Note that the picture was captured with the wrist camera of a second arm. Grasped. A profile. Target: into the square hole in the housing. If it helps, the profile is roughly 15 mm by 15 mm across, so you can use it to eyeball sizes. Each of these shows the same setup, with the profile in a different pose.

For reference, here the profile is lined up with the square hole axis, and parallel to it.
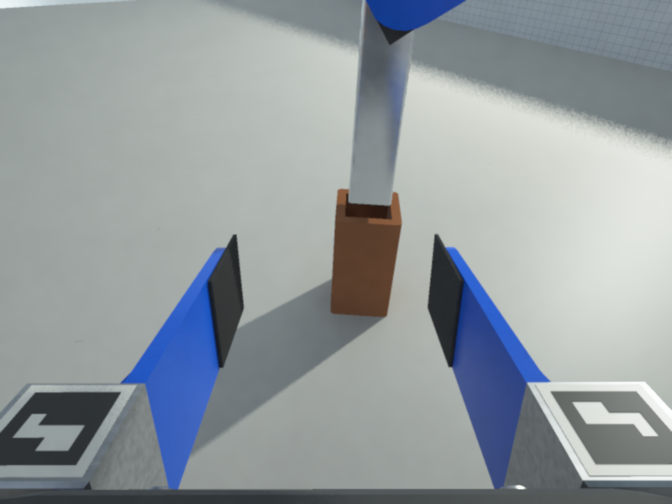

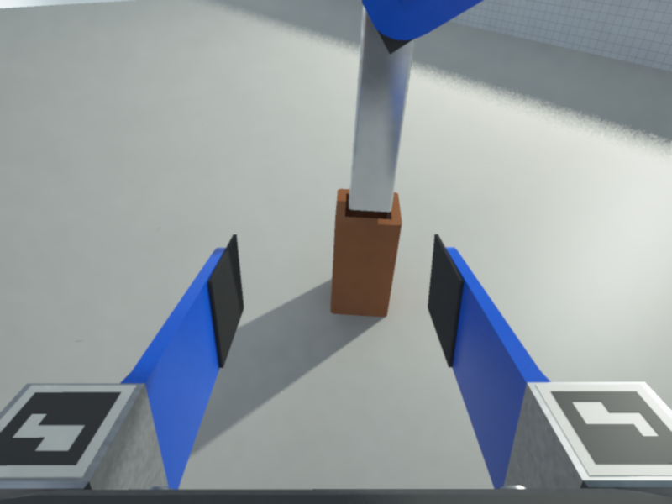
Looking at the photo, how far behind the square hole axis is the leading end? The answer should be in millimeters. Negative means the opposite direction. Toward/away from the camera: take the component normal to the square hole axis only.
-1
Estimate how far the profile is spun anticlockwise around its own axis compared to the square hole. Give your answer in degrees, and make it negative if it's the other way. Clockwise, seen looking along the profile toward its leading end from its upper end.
0
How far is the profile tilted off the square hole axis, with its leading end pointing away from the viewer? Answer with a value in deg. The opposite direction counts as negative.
0
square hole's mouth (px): [368, 205]

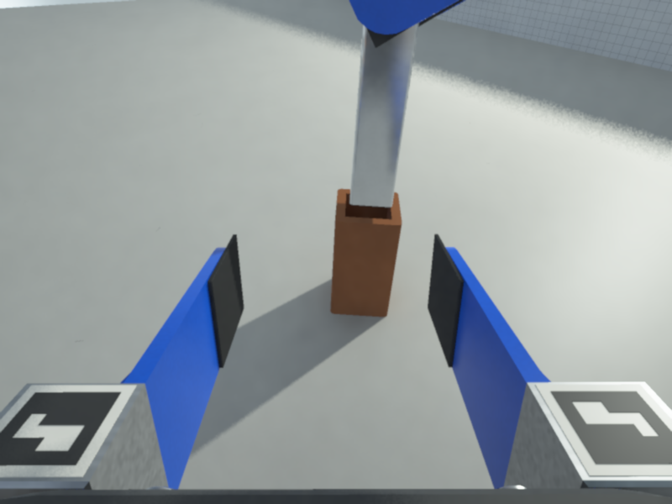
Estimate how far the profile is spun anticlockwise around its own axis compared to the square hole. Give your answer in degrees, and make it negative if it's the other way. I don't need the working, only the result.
0
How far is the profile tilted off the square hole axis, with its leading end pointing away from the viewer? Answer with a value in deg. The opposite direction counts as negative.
0
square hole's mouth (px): [368, 205]

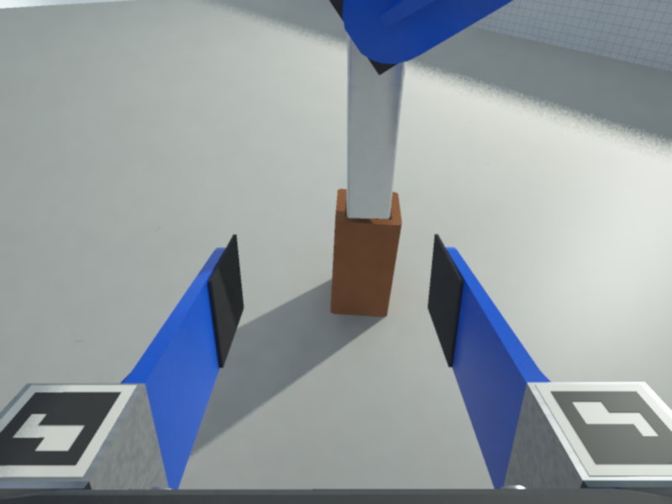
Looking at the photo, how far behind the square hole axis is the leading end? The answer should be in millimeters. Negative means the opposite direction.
-5
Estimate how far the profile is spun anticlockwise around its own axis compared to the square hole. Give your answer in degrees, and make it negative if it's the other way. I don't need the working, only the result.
0
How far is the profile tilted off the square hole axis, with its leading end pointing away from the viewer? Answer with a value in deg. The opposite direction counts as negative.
12
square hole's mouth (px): [368, 205]

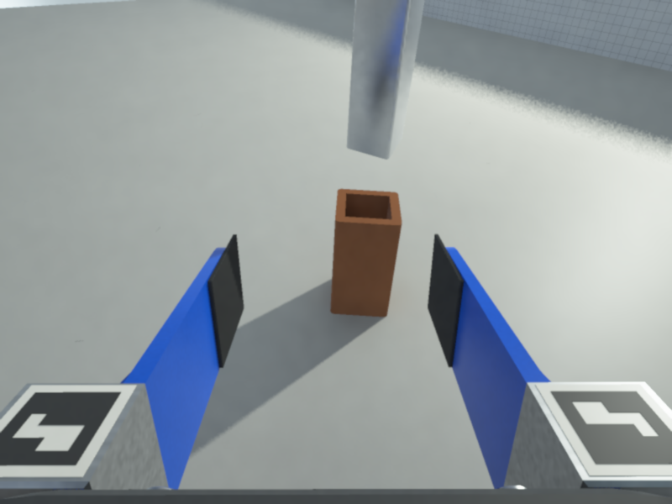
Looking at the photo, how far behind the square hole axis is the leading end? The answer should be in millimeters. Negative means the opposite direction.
0
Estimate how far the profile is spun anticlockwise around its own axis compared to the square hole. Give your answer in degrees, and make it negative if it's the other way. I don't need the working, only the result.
-22
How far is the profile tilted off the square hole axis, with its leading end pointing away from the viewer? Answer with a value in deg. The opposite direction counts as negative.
10
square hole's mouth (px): [368, 205]
